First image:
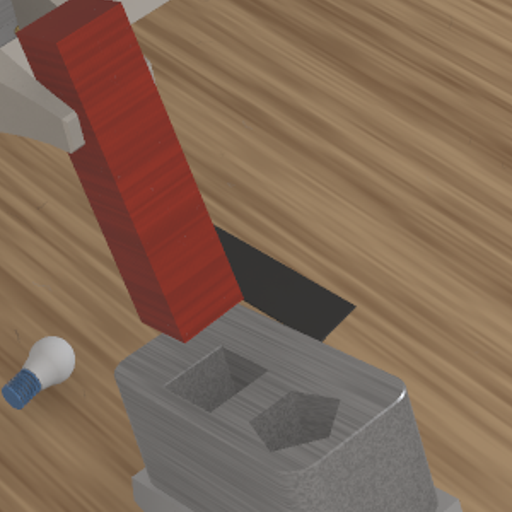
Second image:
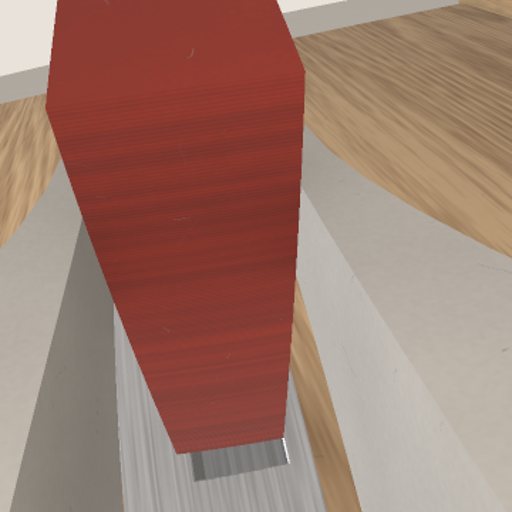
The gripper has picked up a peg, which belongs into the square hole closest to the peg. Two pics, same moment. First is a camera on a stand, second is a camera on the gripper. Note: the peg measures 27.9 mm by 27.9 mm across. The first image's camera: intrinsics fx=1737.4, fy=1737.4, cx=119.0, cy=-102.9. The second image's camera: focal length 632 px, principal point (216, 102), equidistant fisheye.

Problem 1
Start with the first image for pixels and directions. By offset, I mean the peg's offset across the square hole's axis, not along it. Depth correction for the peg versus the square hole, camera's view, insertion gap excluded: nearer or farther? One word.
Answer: nearer
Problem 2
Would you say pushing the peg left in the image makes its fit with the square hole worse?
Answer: Yes
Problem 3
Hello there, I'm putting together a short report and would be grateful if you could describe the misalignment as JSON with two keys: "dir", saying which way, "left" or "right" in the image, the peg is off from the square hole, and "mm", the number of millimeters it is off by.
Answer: {"dir": "left", "mm": 1}
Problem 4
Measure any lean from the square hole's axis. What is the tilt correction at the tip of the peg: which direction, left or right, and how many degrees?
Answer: Left, 5°
